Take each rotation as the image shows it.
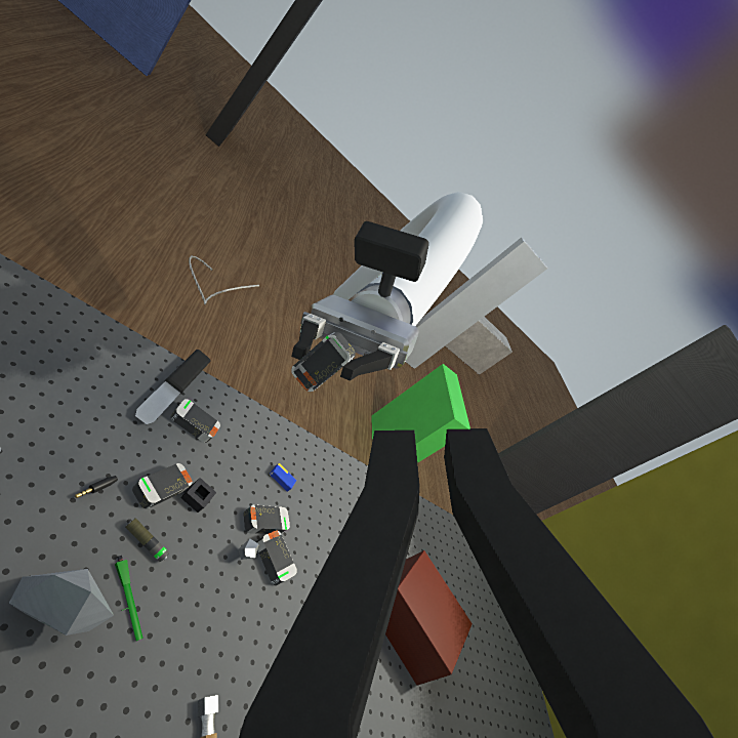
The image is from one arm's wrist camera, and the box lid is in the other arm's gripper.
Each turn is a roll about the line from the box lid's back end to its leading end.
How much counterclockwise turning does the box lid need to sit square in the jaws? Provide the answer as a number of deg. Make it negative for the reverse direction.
+30
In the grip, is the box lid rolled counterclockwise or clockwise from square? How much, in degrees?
clockwise, 30 degrees
